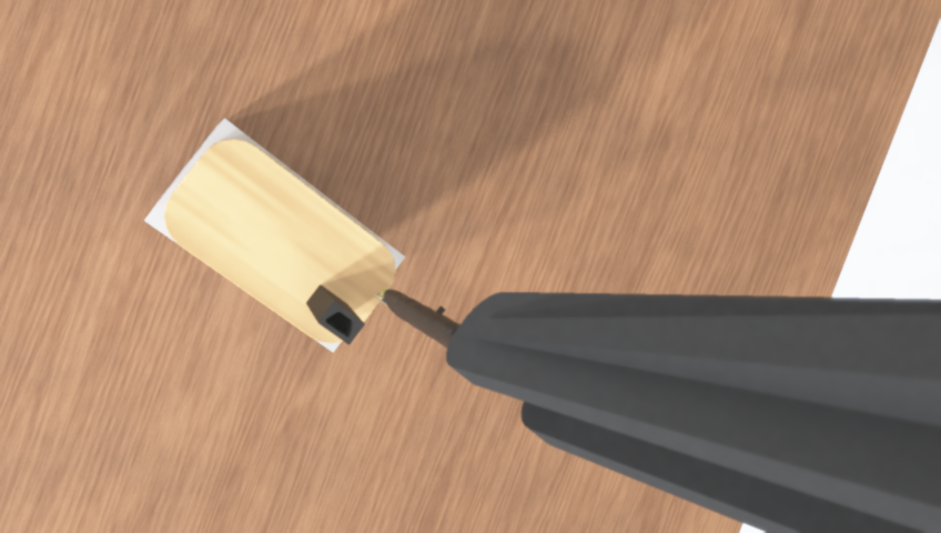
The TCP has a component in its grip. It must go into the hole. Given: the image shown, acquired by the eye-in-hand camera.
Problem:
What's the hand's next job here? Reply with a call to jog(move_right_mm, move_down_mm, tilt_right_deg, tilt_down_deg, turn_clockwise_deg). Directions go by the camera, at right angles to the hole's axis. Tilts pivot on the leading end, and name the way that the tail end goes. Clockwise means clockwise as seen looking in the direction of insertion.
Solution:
jog(-7.6, 9.2, -3, 1, -2)

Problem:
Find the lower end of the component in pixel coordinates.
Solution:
[390, 299]

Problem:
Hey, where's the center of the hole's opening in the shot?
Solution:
[341, 323]

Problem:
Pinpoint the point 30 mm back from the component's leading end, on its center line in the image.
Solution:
[431, 323]

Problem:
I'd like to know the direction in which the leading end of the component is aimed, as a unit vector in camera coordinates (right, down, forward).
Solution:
[-0.34, -0.11, 0.93]

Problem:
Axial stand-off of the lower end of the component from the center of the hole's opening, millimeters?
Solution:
Can't tell exactly from nearly end-on: about 7 to 29 mm. A side view would help.

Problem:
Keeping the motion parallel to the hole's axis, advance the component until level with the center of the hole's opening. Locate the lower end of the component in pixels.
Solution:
[372, 283]
